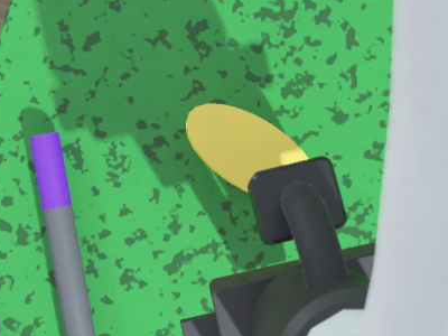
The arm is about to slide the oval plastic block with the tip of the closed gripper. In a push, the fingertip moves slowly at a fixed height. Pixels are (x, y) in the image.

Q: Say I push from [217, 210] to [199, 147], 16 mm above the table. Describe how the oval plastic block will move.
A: It slides, and turns clockwise by about 25° (seen from above).
